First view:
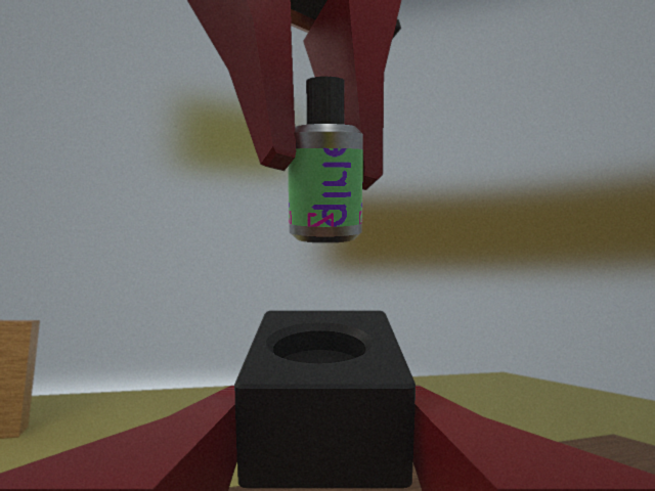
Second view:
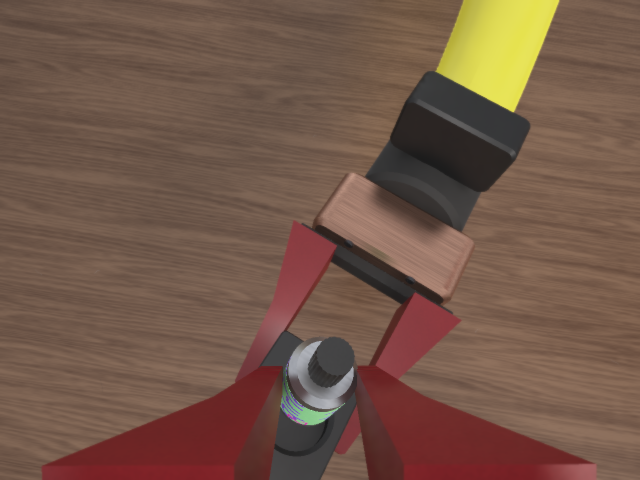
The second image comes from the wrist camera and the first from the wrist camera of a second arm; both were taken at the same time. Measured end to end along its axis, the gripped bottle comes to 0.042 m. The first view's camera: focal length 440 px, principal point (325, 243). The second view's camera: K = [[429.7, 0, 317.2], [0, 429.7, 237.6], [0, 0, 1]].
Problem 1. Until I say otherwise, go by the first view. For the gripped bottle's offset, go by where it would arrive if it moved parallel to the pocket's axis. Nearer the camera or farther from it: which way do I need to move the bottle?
Nearer the camera.
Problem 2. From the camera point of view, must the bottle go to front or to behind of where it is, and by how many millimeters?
To front, 1.0 mm
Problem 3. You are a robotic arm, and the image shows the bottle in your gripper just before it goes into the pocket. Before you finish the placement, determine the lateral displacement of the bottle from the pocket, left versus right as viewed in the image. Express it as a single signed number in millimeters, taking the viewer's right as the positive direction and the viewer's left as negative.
+1.7 mm
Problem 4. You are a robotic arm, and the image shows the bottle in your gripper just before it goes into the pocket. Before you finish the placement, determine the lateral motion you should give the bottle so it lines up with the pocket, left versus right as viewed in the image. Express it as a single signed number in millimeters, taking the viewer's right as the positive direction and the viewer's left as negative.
-1.7 mm
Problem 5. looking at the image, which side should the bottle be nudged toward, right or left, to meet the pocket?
left
